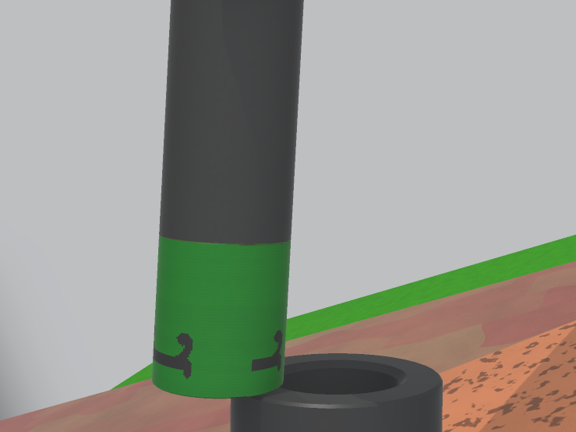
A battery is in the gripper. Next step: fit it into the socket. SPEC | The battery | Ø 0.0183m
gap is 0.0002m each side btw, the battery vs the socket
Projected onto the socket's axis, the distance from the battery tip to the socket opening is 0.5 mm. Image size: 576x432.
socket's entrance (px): (337, 375)
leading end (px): (218, 381)
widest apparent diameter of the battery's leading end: 131 px
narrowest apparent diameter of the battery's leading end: 35 px
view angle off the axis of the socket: 76 deg
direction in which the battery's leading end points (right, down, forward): [-0.06, 1.00, 0.02]
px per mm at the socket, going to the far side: 1.7
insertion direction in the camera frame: [-0.01, 1.00, 0.01]
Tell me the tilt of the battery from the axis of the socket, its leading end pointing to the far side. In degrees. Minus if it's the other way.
1
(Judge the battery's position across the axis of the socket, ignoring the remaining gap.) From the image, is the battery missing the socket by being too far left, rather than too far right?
Yes
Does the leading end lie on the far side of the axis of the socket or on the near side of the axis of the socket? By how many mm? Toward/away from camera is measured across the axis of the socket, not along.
4 mm to the near side
